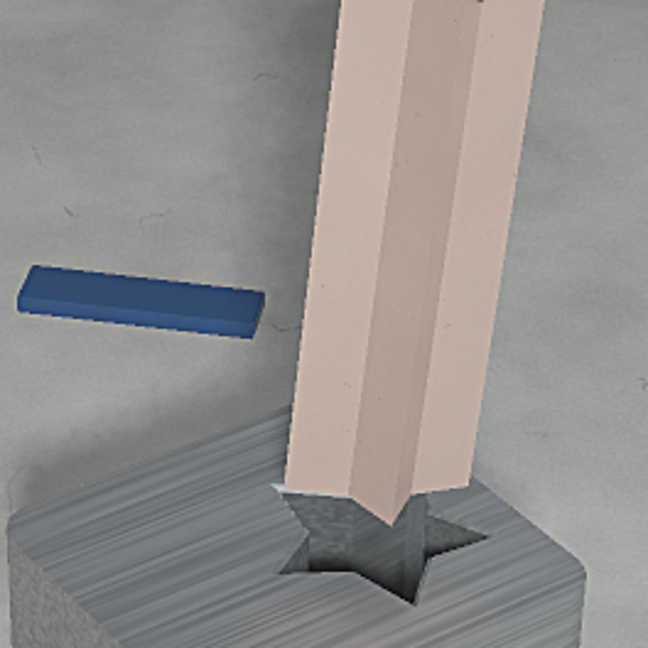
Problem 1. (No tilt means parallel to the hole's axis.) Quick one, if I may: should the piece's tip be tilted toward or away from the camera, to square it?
Away

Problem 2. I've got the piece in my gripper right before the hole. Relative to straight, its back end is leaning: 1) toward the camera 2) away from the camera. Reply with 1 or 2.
2

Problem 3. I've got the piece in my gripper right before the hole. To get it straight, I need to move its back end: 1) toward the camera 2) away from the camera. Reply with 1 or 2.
1

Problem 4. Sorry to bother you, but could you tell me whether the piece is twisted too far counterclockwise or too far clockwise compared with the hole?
Clockwise

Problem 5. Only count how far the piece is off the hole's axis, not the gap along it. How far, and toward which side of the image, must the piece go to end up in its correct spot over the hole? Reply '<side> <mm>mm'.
right 1.2mm

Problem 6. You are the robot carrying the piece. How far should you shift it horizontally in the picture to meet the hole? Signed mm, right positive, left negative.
+1.2 mm

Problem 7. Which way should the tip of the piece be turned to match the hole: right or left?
Right
